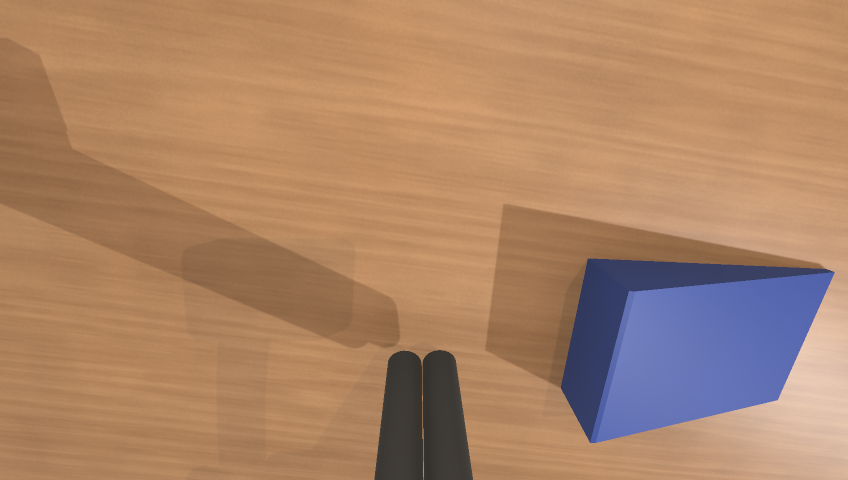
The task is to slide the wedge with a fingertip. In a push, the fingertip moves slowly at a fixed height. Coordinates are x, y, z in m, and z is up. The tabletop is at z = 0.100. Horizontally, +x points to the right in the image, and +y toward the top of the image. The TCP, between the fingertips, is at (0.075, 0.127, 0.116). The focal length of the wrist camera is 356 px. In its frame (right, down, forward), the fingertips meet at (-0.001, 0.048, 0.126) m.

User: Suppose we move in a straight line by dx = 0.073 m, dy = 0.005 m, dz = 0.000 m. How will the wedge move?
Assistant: It slides along with almost no turn.

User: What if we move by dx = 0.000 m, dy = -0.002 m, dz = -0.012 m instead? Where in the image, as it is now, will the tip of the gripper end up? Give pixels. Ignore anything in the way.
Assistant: (421, 358)

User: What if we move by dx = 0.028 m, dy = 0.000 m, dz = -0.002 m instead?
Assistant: (499, 370)

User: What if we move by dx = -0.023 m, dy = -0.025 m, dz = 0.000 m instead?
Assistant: (360, 429)

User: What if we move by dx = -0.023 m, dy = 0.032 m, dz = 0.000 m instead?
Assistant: (351, 294)

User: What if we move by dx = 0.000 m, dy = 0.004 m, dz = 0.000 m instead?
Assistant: (422, 364)

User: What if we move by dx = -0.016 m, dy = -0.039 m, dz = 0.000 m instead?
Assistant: (381, 459)
